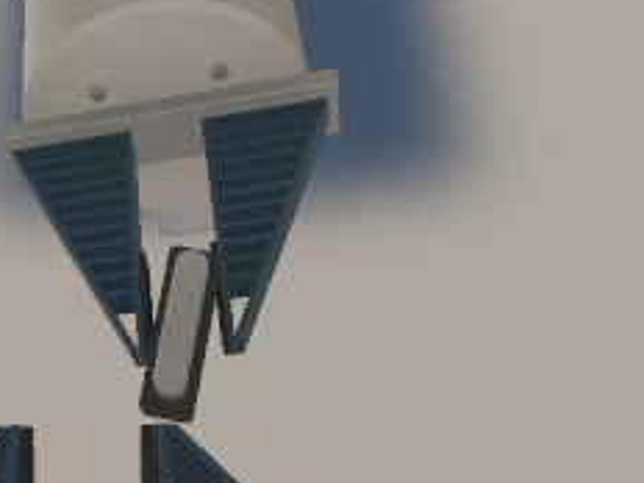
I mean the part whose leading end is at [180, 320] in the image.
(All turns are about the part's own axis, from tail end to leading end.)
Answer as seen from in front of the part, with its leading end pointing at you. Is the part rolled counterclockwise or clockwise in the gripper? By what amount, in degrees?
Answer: 18° clockwise
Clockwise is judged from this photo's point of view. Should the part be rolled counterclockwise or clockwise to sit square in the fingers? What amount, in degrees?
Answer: 18° counterclockwise
